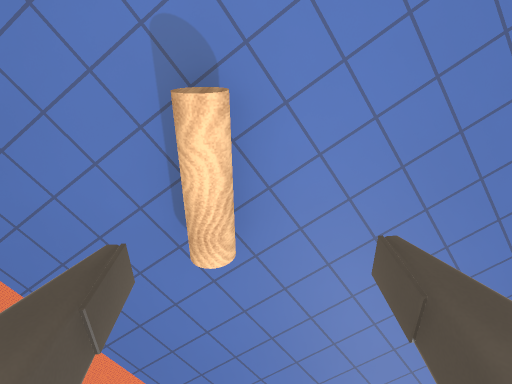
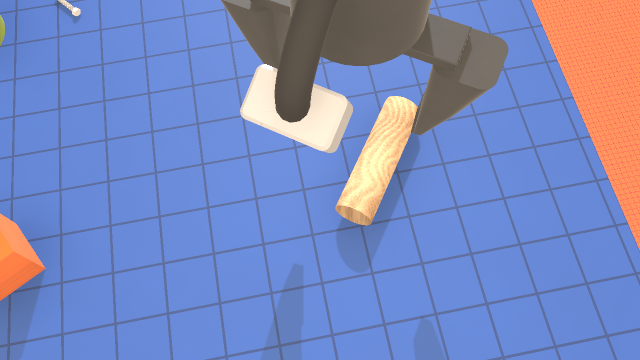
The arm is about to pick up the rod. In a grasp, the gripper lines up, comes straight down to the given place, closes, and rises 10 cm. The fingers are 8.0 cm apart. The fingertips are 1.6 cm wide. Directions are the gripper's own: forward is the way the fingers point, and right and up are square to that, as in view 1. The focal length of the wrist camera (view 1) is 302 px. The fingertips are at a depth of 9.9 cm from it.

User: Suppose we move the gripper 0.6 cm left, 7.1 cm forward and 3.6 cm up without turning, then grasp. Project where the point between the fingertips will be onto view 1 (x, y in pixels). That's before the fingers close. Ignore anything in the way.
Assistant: (237, 108)

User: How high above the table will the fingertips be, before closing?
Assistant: 0.7 cm

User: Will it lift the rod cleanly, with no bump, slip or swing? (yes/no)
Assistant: yes

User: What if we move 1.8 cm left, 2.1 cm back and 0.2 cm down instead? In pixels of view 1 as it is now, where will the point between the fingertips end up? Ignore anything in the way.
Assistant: (186, 316)

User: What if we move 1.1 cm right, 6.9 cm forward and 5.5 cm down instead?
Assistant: (271, 261)

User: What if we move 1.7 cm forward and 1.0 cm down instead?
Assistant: (253, 252)

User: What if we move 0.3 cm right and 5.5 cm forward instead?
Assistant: (257, 189)

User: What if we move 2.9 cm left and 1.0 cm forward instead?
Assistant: (172, 243)

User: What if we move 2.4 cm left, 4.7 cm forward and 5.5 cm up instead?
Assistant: (185, 71)
